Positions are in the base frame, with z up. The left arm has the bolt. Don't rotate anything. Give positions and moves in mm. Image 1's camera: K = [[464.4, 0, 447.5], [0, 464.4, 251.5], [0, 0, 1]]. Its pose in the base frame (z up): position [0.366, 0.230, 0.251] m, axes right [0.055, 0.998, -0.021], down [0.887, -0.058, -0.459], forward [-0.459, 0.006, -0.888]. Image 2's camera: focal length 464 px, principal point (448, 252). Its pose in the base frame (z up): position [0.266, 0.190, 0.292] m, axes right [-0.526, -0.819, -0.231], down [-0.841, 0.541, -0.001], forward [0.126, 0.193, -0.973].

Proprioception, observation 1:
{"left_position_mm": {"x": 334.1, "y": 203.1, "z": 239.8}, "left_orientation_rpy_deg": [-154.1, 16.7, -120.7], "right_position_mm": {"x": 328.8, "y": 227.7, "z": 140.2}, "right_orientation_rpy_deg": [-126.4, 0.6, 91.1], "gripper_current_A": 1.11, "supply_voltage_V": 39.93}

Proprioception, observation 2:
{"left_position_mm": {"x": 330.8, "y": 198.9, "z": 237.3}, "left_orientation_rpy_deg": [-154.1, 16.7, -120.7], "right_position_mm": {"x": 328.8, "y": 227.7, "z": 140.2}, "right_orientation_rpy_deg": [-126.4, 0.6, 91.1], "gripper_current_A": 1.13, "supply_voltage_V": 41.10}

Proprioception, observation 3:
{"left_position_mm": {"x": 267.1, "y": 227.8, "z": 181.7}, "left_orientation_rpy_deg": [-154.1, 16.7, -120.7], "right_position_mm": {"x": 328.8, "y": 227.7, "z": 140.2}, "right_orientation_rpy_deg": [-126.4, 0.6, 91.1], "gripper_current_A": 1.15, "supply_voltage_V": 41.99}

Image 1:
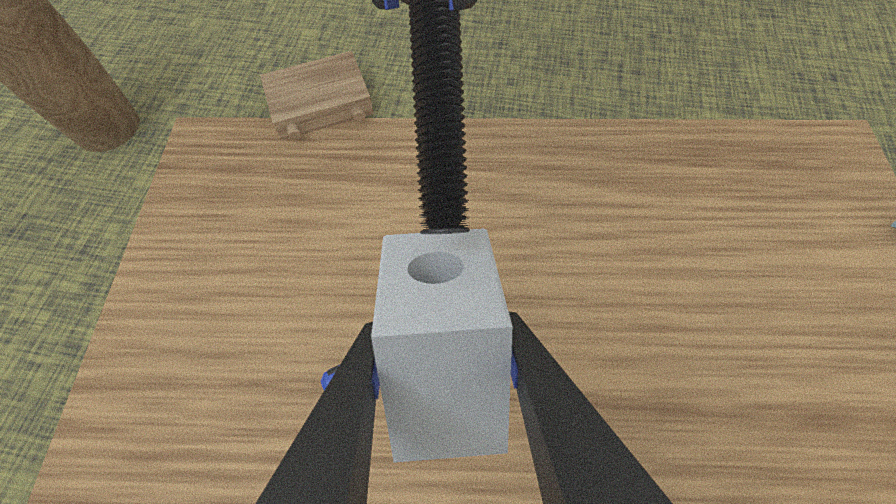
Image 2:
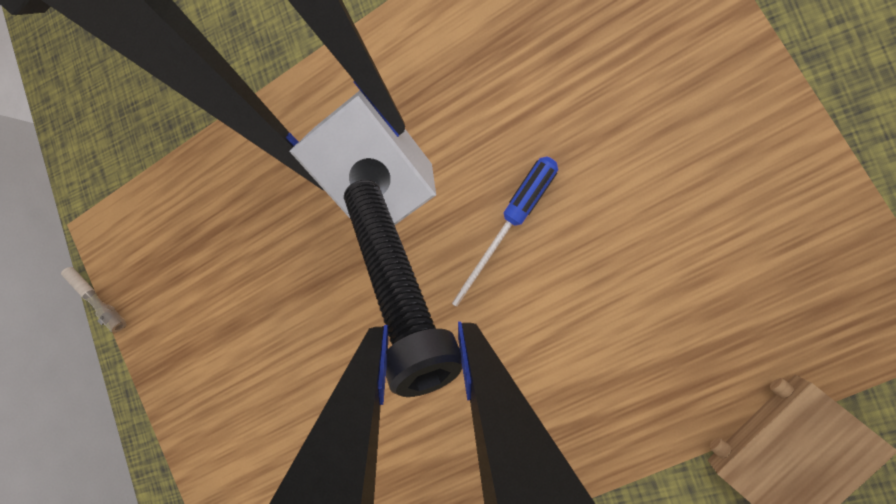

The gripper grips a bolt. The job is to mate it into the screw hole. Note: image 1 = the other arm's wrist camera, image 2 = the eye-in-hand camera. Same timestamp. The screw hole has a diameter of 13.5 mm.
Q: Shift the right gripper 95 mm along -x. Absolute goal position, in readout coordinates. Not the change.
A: {"x": 233.8, "y": 227.7, "z": 140.2}

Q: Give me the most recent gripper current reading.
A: 1.15 A

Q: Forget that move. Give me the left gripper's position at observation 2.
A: {"x": 330.8, "y": 198.9, "z": 237.3}
